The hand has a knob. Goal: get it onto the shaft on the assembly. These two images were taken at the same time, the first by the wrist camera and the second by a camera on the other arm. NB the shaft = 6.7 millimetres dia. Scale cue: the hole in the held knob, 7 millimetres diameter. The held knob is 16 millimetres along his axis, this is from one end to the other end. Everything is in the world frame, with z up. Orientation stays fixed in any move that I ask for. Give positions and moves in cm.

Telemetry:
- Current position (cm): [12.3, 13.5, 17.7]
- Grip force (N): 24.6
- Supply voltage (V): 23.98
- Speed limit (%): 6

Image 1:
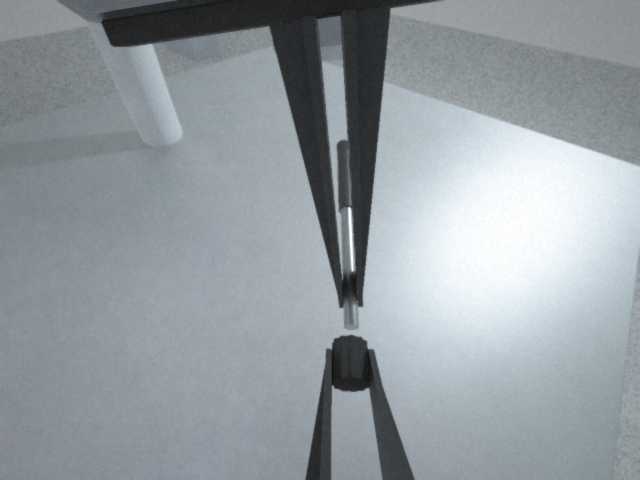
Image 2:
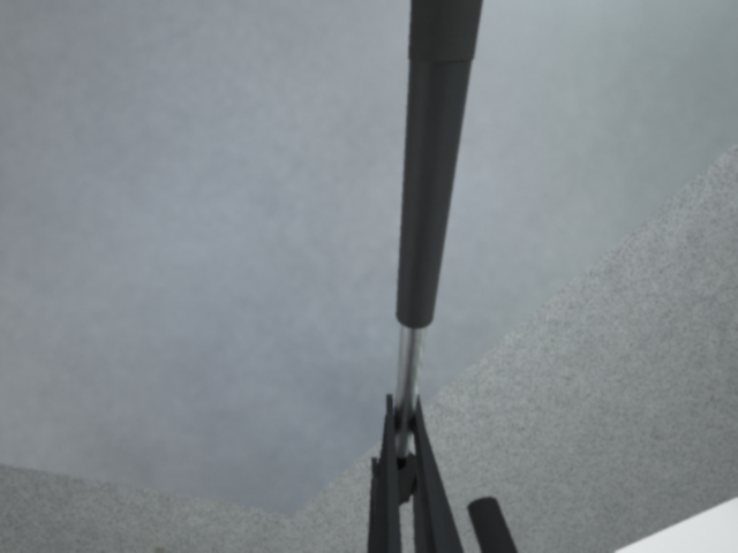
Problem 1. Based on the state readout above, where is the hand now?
[12.3, 13.5, 17.7]
